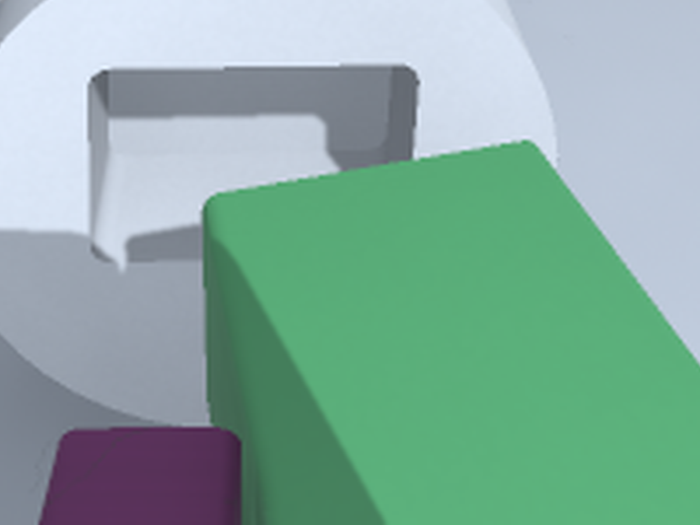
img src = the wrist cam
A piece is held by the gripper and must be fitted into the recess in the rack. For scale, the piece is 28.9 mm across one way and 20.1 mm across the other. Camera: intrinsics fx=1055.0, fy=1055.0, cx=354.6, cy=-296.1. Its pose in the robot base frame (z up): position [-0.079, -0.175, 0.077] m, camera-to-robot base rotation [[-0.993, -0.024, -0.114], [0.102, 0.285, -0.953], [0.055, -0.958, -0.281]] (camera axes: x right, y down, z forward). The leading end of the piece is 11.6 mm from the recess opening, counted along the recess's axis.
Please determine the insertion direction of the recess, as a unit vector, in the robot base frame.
[0.00, -1.00, 0.00]
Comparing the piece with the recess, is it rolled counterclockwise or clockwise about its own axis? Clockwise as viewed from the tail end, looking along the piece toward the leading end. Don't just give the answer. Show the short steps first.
Across its leading end, its midline runs from [213, 298] to [522, 237]
Matched to the recess, that would run from [212, 293] to [522, 241]
So it's rolled about 2° counterclockwise
=> counterclockwise
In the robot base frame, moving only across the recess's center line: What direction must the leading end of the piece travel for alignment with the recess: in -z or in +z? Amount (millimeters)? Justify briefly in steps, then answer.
Move right ≈ -9.9 mm, along [-0.99, 0.00, 0.11]
Move away from the camera ≈ -1.9 mm, along [-0.11, 0.00, -0.99]
z: -9.9 × 0.11 + -1.9 × -0.99 = 0.8 mm
=> +z, 0.8 mm
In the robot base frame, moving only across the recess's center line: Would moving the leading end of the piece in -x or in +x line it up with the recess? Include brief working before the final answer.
Move right ≈ -9.9 mm, along [-0.99, 0.00, 0.11]
Move away from the camera ≈ -1.9 mm, along [-0.11, 0.00, -0.99]
x: -9.9 × -0.99 + -1.9 × -0.11 = 10.0 mm
=> +x
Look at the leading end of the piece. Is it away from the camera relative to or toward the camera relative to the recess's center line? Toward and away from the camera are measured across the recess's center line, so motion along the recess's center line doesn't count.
away
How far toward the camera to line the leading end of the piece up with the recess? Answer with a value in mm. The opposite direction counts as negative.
1.9
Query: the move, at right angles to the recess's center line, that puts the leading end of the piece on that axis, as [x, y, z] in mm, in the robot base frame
[10.0, 0.0, 0.8]
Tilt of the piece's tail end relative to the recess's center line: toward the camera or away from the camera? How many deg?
toward, 5 degrees
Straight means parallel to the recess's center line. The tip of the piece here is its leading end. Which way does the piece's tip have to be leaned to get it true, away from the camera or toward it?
Toward
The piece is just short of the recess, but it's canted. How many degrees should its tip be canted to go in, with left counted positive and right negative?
-10°
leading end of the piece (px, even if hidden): [374, 266]
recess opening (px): [253, 165]
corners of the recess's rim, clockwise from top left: [87, 69], [420, 64], [405, 252], [90, 263]
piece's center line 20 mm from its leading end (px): [460, 474]
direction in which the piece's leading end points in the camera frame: [-0.27, -0.19, 0.94]
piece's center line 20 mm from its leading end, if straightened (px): [410, 505]
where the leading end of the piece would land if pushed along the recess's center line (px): [359, 170]
